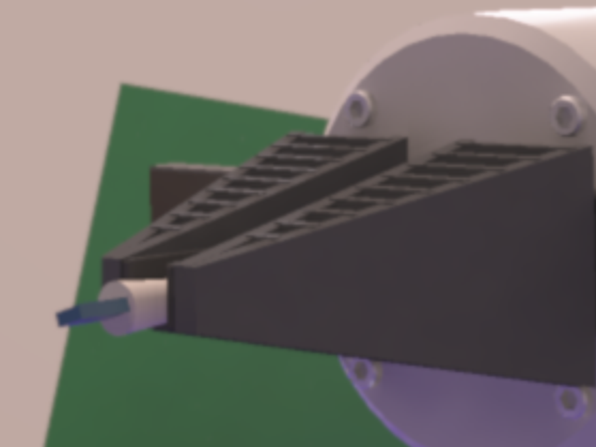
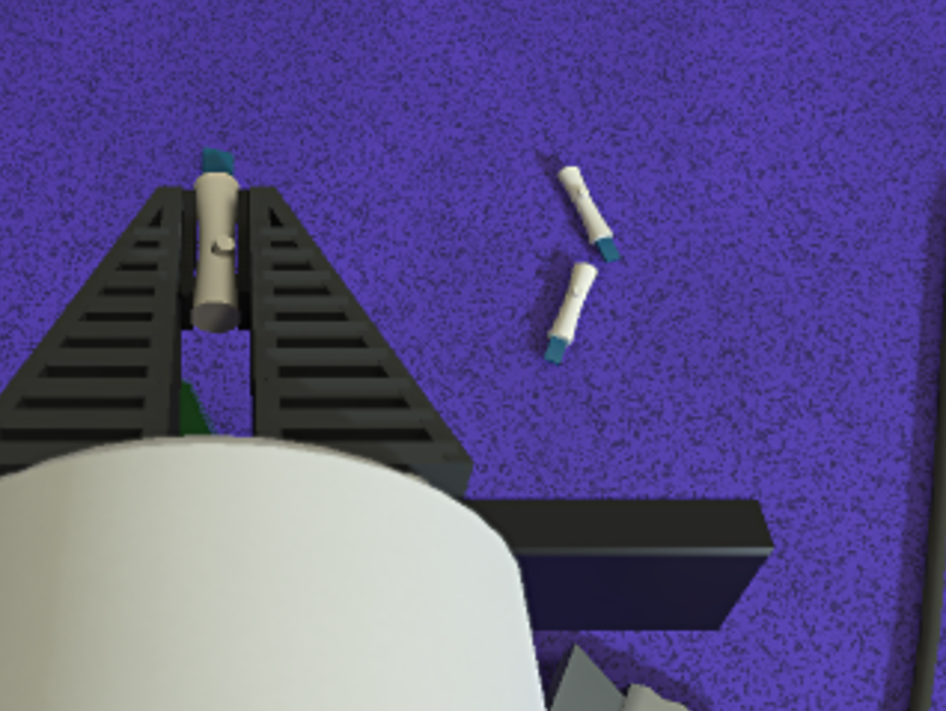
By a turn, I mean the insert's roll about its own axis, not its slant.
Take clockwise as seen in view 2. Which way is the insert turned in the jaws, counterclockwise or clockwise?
clockwise
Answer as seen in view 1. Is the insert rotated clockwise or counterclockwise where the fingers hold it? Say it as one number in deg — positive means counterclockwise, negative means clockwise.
18
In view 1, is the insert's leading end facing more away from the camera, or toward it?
toward
